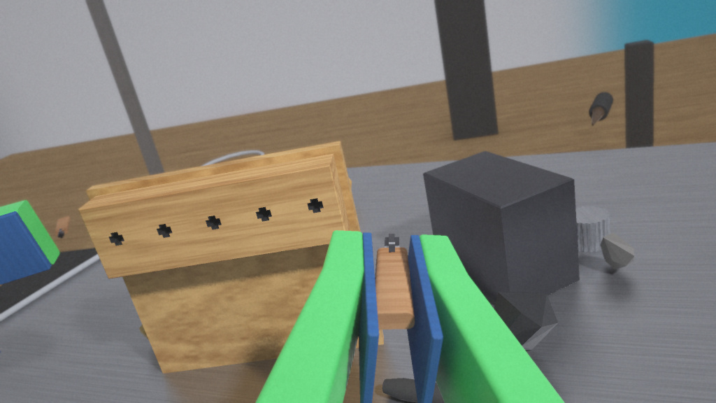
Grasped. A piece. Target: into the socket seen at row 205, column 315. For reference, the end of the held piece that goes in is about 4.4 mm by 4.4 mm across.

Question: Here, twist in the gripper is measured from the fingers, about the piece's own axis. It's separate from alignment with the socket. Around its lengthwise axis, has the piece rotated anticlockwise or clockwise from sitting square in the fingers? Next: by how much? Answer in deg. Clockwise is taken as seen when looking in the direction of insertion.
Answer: anticlockwise, 7 degrees
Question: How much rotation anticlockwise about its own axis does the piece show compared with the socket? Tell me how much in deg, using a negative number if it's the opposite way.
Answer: -8
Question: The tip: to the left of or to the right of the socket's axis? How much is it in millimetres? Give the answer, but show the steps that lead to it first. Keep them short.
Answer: Tip at (392, 239), socket at (315, 205)
Gap along the axis ≈ 22.6 mm
Pushed straight in, it lands at (391, 209)
Its miss has a component of 76.1 px to the right
Scale that way ≈ 2.88 px/mm
Offset = 76.1 / 2.88 = 26.4 mm
Answer: right, 26.4 mm
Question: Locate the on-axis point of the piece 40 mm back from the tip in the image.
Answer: (393, 315)
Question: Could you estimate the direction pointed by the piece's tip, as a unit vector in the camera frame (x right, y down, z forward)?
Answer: [0.05, -0.39, 0.92]
